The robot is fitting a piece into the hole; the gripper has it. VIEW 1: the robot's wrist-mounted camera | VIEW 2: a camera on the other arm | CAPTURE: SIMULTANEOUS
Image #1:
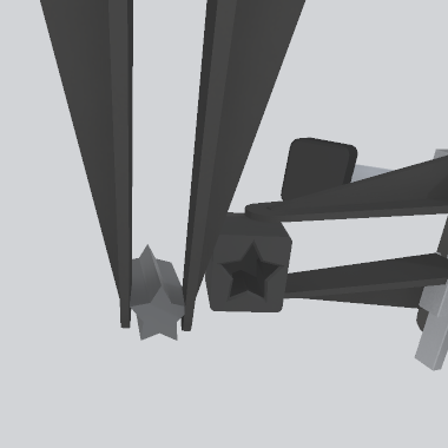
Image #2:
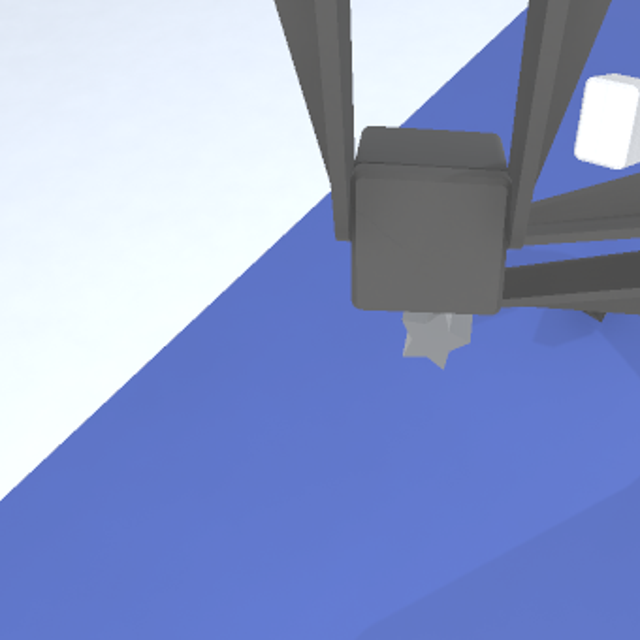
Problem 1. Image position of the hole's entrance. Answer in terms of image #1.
(249, 275)
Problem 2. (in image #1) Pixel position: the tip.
(147, 269)
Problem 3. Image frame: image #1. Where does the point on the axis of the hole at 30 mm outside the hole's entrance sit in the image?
(264, 315)
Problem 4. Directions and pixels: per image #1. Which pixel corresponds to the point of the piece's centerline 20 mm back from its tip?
(152, 289)
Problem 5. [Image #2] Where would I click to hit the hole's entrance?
(429, 194)
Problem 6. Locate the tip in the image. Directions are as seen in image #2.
(432, 340)
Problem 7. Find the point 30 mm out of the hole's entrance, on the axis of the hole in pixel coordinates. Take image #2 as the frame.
(429, 146)
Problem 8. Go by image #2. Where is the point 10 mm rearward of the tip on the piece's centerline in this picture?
(436, 315)
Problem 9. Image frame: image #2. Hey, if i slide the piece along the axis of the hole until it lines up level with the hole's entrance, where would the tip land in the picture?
(432, 346)
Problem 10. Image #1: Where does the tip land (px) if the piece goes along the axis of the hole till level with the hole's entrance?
(147, 266)
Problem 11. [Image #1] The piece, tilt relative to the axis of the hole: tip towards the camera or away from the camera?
away
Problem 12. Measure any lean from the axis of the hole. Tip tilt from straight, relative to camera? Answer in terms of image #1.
4° away from the camera.
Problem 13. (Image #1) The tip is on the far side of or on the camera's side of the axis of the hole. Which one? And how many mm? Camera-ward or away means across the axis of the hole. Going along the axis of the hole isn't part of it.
9 mm to the camera's side
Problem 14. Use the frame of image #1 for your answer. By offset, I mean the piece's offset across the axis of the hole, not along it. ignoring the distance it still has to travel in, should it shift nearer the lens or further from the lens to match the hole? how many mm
further from the lens, 9 mm
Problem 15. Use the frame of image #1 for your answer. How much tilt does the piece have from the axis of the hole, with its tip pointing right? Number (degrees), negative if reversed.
-6
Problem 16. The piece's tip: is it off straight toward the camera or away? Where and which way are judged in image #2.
Away, by 5°.
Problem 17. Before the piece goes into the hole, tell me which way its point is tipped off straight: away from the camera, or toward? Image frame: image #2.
Away
